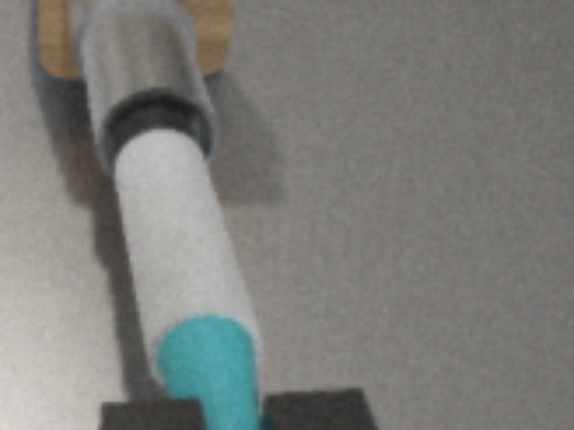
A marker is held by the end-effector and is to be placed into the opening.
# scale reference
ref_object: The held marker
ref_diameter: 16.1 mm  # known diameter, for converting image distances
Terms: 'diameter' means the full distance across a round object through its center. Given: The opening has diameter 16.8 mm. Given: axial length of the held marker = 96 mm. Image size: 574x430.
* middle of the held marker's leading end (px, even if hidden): (153,141)
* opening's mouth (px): (158,142)
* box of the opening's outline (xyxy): [113, 103, 202, 179]
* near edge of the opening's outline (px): (149,104)
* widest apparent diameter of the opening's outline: 89 px
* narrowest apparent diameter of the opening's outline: 75 px
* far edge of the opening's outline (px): (166,178)
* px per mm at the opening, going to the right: 5.3
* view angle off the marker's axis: 32 degrees
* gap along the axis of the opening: 0 mm
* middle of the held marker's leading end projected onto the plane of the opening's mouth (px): (152,141)
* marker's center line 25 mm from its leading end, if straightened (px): (171,220)
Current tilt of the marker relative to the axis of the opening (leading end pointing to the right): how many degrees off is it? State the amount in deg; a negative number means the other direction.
0
